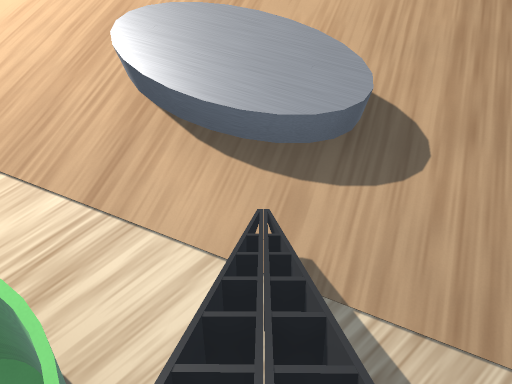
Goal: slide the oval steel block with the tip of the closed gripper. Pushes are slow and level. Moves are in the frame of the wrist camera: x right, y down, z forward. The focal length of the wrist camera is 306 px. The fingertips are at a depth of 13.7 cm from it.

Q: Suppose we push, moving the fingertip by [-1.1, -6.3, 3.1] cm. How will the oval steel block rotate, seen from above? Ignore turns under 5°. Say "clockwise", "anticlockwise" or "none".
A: none

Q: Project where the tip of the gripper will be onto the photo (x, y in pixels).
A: [242, 95]

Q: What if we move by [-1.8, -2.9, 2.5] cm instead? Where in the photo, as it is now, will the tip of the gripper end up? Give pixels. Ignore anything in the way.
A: [228, 155]
